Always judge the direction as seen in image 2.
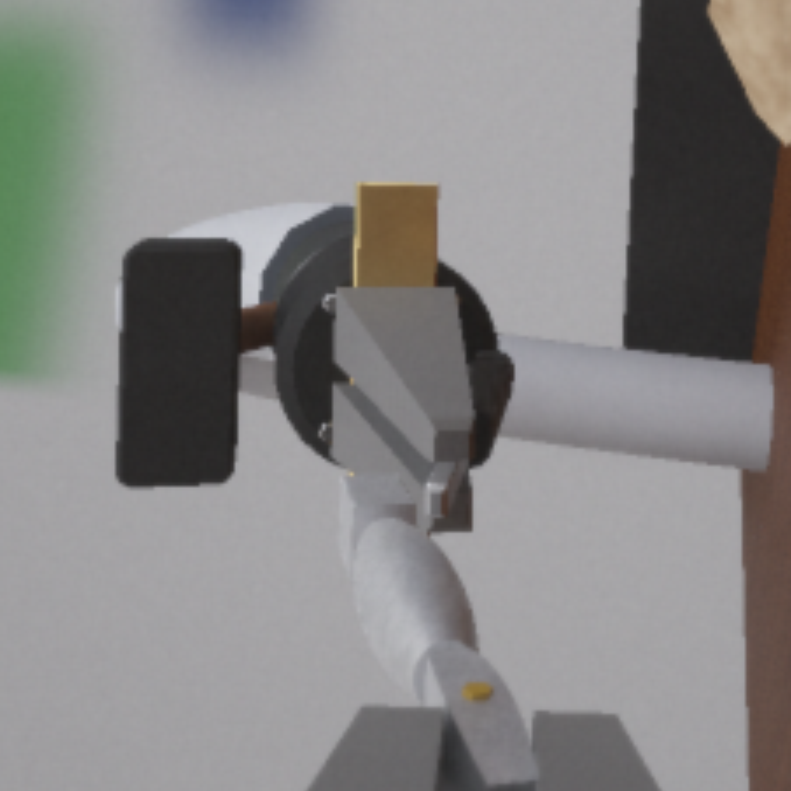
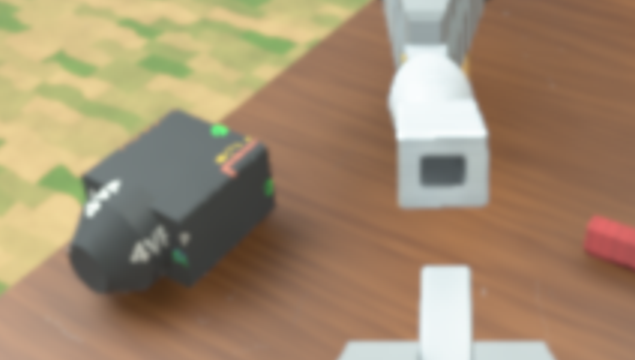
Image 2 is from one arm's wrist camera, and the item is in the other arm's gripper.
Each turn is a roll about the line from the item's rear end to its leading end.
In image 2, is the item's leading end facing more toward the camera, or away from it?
toward
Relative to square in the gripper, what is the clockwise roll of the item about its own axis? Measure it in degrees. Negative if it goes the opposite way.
0
